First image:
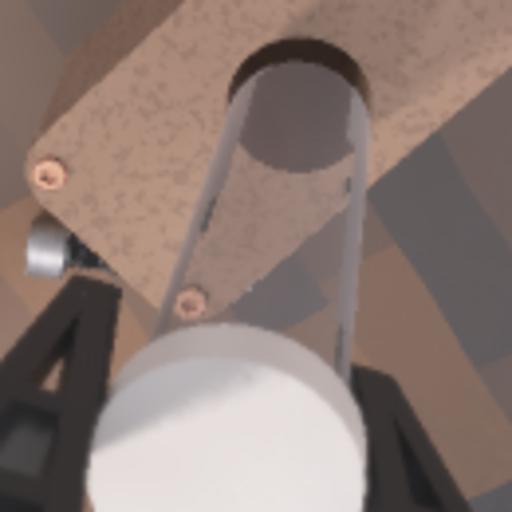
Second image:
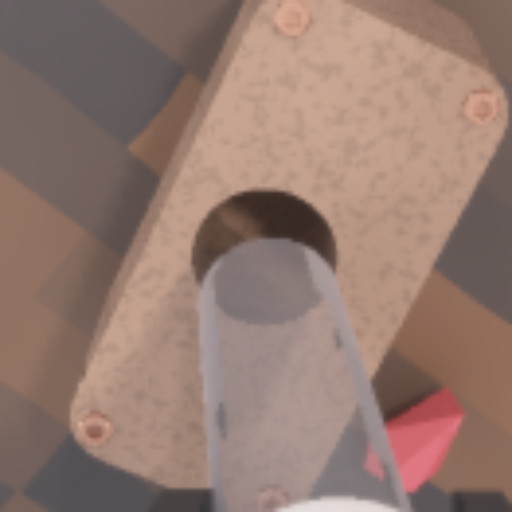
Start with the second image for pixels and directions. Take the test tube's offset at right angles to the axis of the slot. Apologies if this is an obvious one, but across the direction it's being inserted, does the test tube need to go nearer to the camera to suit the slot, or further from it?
nearer
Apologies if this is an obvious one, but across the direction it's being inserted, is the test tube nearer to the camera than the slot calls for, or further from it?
further
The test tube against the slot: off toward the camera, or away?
away
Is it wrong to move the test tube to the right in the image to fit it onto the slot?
Yes
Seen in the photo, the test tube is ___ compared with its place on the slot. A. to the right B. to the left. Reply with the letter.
A
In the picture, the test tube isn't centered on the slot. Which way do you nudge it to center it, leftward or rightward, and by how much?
Leftward, 1 mm
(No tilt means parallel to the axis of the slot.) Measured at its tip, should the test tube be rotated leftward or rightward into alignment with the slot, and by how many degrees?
Rightward, 5°
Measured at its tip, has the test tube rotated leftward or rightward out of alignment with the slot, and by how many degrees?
Leftward, 5°
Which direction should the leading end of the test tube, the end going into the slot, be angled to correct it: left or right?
right
